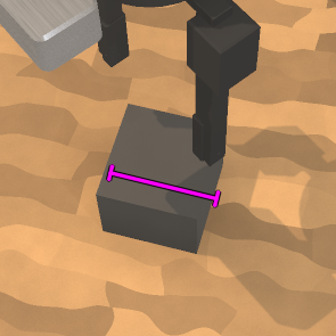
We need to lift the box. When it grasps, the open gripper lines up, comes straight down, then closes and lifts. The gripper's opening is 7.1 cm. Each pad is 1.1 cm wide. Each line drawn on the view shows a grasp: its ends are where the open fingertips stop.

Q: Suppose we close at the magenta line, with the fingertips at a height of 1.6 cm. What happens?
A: It's held firmly, and lifts cleanly.
